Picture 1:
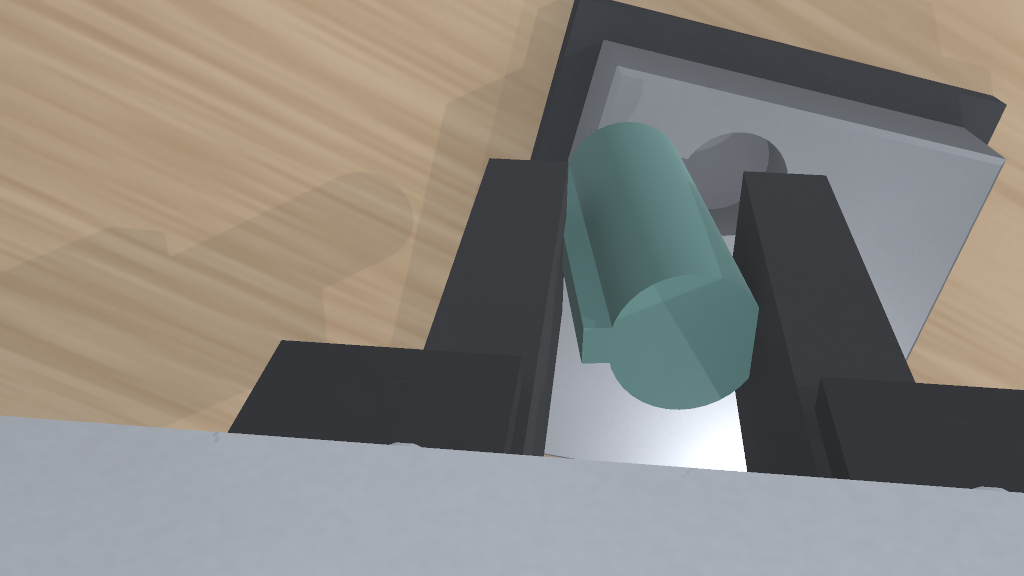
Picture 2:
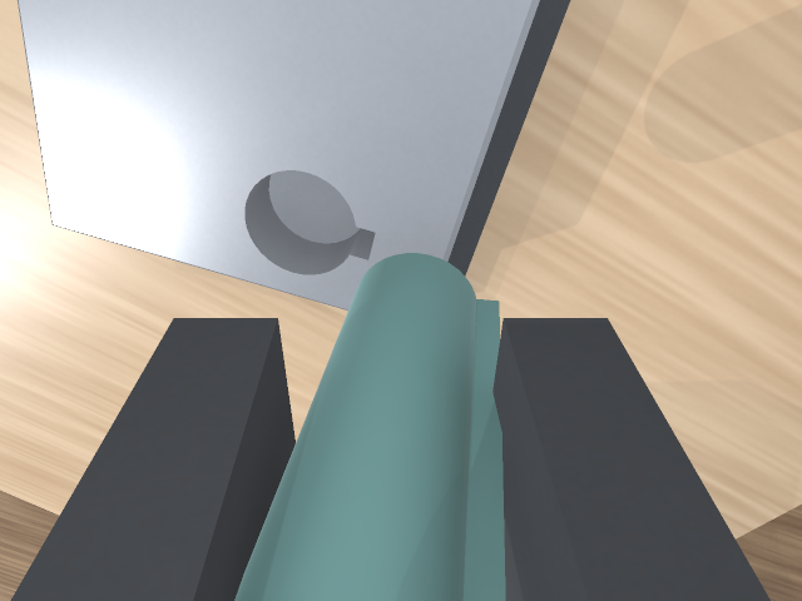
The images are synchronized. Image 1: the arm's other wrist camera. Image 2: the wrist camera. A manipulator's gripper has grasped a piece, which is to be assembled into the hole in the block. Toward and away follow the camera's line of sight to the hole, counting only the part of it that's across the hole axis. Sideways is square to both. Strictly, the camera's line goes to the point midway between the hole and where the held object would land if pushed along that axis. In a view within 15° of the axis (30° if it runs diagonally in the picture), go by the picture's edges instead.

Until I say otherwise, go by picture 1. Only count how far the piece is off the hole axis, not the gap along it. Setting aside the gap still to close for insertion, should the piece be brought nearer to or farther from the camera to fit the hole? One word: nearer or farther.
farther

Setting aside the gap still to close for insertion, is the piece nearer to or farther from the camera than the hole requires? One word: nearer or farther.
nearer

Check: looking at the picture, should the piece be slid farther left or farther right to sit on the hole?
Farther right

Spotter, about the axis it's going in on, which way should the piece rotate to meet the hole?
Clockwise

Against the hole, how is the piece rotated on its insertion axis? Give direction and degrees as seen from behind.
Anticlockwise 13.5°
